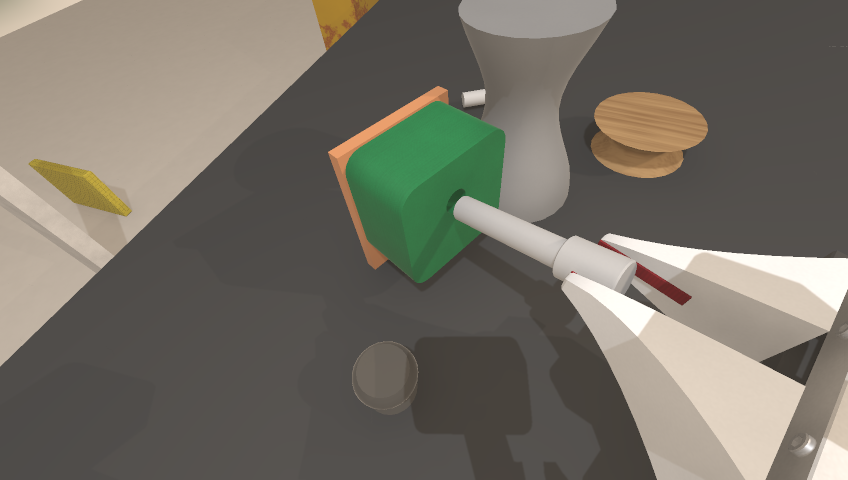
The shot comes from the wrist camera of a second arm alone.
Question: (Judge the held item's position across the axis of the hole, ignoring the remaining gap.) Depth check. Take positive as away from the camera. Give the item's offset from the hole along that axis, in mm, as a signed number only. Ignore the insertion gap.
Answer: +1.6
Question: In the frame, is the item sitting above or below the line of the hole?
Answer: Below
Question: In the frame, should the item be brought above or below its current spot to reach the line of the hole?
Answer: Above
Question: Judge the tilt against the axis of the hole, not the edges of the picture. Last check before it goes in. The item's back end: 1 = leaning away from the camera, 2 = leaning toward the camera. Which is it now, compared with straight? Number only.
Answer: 2
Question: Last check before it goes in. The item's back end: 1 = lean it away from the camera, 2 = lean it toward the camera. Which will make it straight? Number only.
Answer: 1
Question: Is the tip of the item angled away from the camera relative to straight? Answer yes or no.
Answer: yes
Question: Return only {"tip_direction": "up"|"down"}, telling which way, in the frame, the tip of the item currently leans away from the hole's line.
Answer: {"tip_direction": "down"}
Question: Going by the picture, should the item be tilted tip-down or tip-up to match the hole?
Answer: tip-up
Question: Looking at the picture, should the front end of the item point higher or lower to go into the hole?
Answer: higher
